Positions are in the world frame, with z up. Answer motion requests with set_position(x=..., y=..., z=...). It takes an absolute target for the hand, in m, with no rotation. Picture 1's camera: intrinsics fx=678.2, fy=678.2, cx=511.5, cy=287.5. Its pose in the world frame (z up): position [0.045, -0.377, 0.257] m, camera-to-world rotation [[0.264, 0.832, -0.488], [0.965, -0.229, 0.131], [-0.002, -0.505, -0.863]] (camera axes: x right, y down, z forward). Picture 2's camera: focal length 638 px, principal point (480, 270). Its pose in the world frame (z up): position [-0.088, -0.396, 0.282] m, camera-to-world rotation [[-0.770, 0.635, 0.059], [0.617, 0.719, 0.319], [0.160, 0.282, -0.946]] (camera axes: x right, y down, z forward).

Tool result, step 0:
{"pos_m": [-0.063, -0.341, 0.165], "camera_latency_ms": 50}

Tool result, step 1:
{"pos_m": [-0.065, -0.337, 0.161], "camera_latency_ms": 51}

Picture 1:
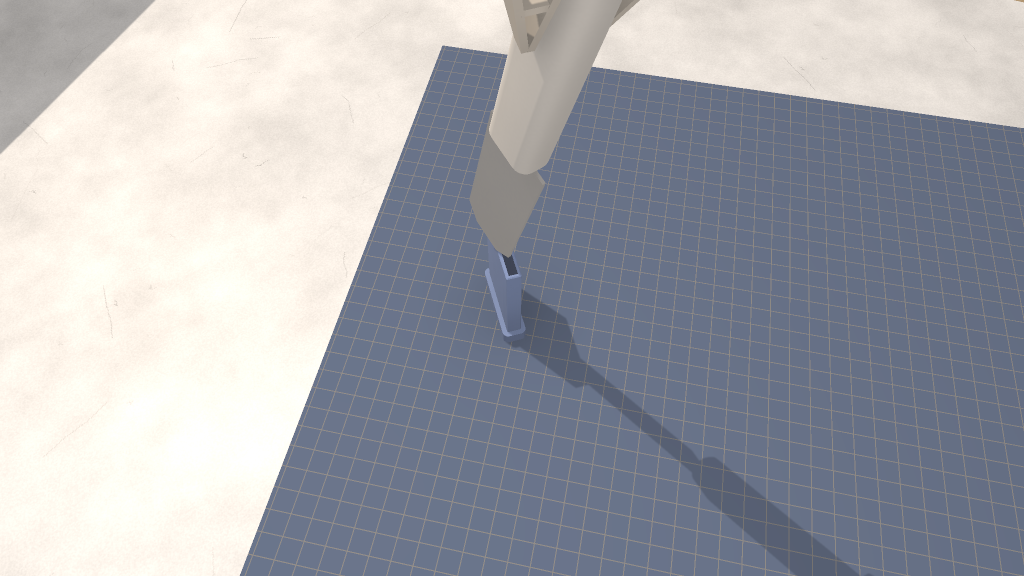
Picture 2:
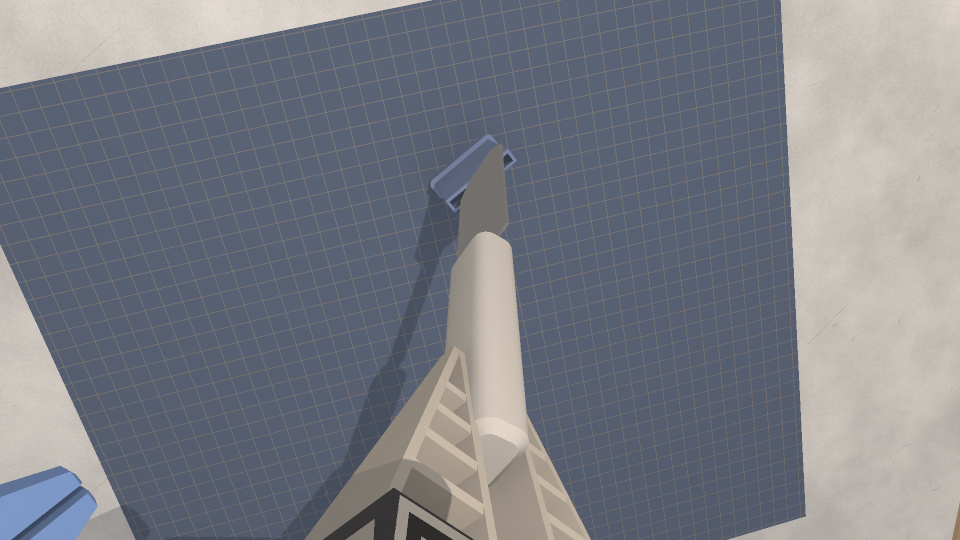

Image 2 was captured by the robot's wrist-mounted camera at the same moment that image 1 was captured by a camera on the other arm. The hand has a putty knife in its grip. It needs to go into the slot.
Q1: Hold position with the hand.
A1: set_position(x=-0.065, y=-0.337, z=0.161)
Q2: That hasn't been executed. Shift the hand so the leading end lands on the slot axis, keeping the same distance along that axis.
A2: set_position(x=-0.061, y=-0.332, z=0.161)
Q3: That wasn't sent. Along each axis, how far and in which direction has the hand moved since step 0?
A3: [-0.002, 0.004, -0.004]
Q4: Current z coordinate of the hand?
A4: 0.161 m
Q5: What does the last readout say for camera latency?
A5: 51 ms
